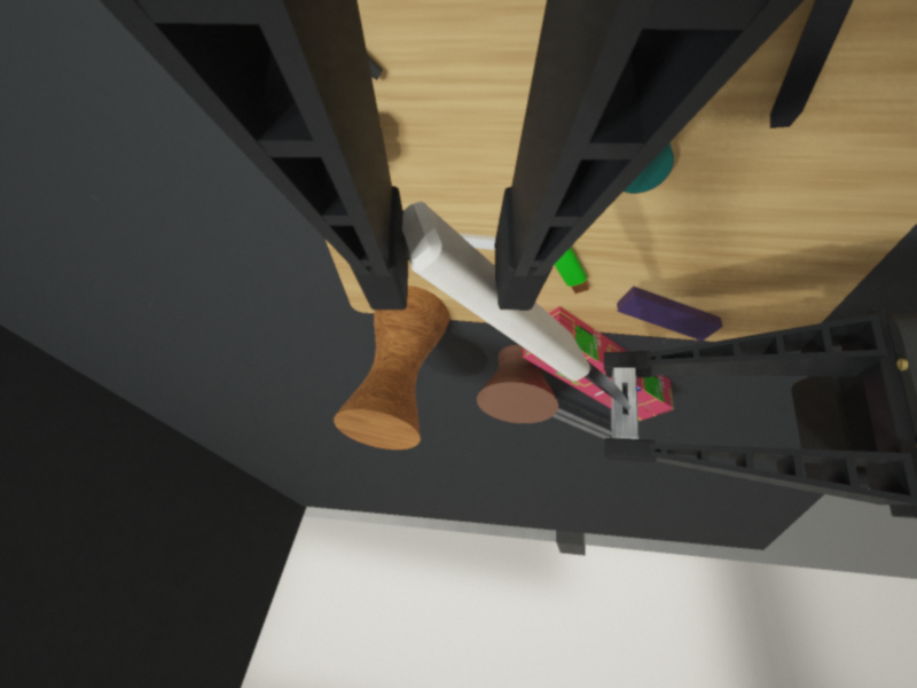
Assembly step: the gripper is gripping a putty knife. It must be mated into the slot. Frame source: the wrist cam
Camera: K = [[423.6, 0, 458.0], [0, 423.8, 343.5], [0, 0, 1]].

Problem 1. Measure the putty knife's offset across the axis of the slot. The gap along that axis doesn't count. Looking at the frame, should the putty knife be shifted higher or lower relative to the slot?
Higher
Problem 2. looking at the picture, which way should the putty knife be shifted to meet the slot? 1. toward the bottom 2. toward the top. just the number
2
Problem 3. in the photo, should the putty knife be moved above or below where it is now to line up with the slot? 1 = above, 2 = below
1
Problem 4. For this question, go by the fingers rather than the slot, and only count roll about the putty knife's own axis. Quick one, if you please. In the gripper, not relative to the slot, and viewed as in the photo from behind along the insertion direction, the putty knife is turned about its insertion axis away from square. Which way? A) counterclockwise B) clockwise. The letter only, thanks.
A
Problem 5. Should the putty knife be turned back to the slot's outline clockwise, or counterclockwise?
clockwise
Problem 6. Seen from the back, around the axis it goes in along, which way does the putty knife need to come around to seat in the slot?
Clockwise
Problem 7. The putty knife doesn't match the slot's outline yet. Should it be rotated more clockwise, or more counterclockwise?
It should be rotated more clockwise.
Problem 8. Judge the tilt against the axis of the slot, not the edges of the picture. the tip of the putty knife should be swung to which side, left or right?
left
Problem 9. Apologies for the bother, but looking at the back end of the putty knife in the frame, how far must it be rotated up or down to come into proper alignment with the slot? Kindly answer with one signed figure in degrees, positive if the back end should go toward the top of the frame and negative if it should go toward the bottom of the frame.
-4°
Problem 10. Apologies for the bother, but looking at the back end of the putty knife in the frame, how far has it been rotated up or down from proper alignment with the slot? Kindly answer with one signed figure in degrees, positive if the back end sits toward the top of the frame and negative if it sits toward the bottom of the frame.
+4°
